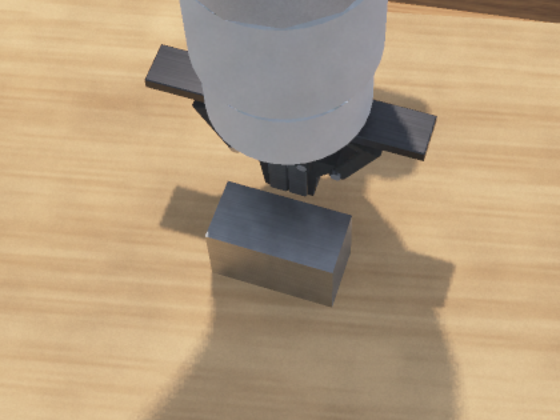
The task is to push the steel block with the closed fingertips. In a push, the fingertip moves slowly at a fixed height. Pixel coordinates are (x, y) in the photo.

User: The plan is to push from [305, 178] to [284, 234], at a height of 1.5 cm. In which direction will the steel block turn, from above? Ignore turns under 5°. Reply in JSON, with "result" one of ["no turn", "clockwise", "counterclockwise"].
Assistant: {"result": "no turn"}
